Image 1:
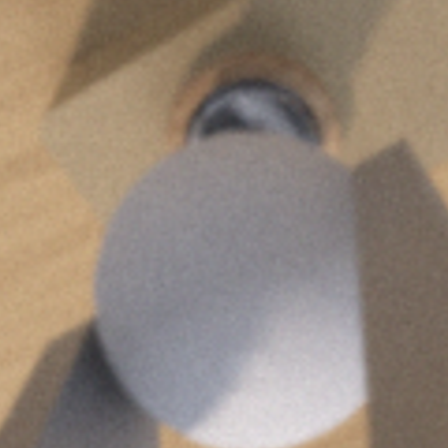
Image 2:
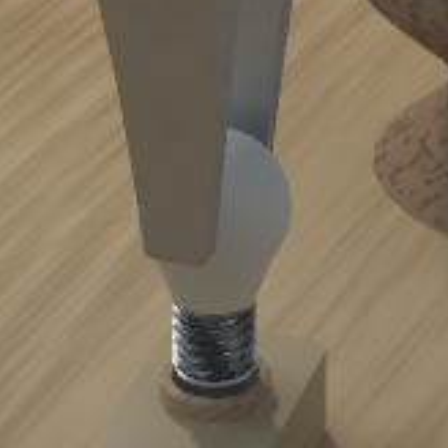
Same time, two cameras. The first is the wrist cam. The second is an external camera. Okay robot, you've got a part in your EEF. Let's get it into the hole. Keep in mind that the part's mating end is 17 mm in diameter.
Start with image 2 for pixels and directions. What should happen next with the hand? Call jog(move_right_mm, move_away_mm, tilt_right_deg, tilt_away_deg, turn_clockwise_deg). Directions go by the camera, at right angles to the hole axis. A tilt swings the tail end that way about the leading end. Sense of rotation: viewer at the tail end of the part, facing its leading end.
jog(0.2, 0.2, 0, 0, 0)
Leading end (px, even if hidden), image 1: (255, 147)
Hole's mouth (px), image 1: (253, 143)
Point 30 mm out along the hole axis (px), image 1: (250, 249)
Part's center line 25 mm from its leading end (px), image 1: (251, 236)
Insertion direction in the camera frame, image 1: [0.02, -0.29, 0.96]
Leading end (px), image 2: (214, 367)
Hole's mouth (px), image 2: (215, 373)
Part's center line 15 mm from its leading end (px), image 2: (214, 301)
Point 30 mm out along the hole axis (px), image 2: (214, 241)
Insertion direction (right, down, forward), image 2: [0.00, 0.94, 0.35]
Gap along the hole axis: 1.6 mm
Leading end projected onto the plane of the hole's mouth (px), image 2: (214, 374)
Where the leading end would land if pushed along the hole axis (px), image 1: (255, 143)
